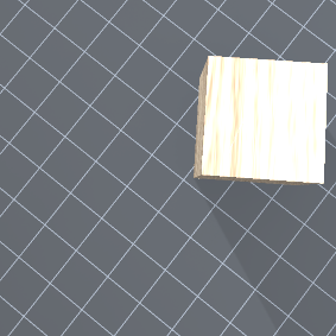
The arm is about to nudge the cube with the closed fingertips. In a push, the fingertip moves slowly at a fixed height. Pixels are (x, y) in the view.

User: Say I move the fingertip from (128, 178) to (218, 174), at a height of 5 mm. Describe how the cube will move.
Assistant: It slides, and turns counterclockwise by about 35° (seen from above).
